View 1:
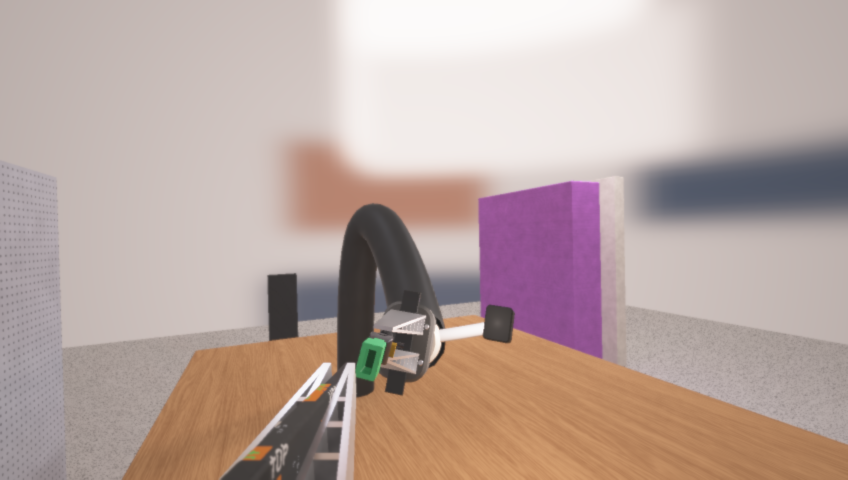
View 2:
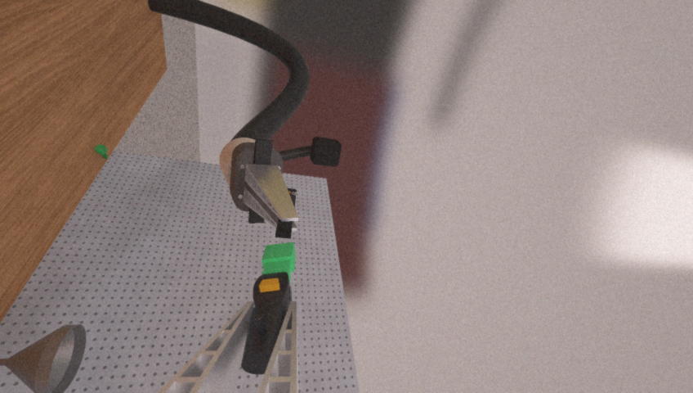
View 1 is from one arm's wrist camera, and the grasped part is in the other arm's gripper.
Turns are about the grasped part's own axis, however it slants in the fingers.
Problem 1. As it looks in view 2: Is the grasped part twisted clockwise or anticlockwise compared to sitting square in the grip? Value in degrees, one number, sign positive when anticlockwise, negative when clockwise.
4
